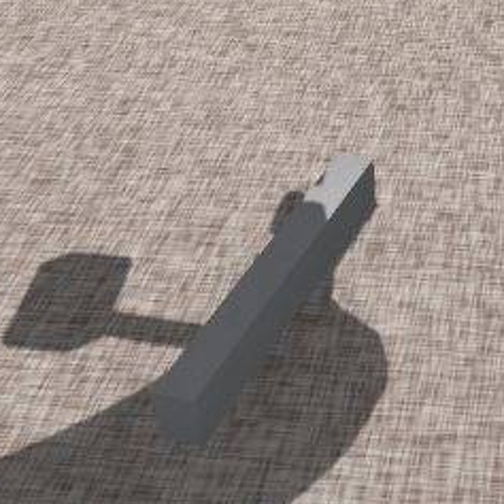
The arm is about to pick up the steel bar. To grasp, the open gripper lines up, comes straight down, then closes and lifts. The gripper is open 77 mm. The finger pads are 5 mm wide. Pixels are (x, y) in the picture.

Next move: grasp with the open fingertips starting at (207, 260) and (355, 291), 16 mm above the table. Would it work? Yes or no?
Yes
